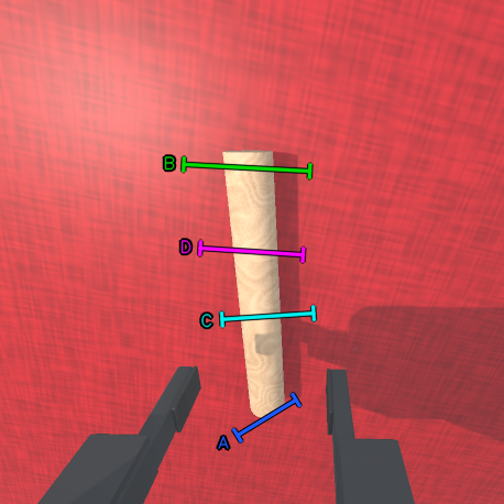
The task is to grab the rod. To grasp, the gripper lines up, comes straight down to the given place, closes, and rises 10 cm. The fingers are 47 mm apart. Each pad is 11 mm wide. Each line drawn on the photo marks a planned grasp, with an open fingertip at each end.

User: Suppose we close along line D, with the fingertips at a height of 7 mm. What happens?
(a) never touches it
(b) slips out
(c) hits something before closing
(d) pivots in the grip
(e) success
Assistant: e
